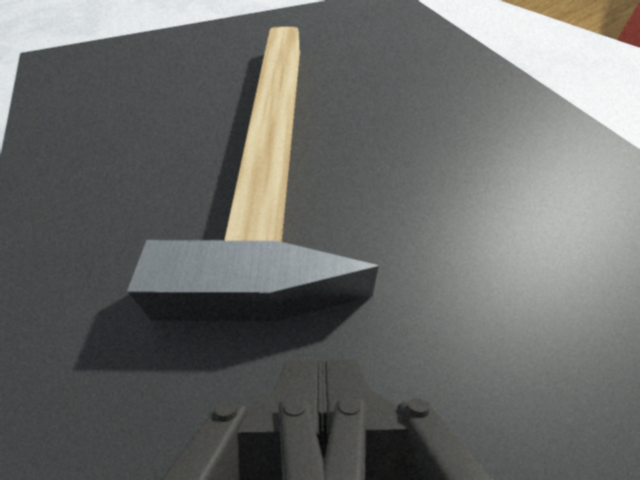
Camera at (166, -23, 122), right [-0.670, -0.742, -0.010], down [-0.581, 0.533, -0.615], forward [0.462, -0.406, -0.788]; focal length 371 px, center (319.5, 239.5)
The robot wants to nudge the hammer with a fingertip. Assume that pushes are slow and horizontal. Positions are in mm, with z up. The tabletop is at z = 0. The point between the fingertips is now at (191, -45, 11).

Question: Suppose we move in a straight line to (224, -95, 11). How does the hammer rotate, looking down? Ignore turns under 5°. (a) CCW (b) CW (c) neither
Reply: a

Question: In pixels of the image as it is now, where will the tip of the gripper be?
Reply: (360, 232)

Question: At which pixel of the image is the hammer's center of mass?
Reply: (245, 251)
